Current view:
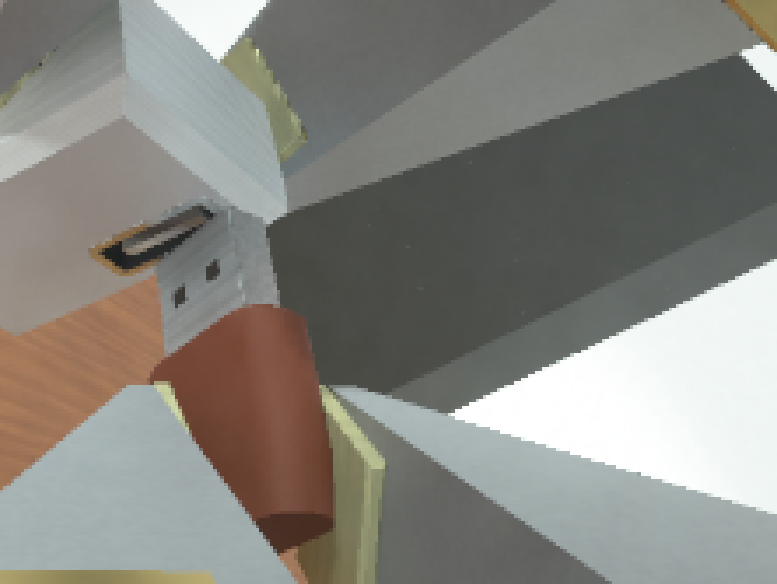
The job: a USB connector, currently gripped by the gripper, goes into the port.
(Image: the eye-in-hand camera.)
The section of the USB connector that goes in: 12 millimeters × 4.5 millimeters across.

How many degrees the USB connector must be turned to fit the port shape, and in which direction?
20° clockwise
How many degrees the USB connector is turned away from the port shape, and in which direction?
20° counterclockwise
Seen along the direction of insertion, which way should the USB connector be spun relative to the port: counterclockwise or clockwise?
It should be spun clockwise.
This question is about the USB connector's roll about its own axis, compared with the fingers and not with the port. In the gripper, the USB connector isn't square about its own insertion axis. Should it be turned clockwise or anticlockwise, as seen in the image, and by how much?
anticlockwise, 28°
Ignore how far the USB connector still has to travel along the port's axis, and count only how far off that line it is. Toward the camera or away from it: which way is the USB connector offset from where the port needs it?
Away
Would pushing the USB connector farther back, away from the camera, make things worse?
Yes
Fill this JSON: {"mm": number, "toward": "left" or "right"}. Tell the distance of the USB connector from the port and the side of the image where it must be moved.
{"mm": 4.5, "toward": "left"}
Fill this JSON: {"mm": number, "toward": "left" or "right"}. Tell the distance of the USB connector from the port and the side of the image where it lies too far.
{"mm": 4.5, "toward": "right"}
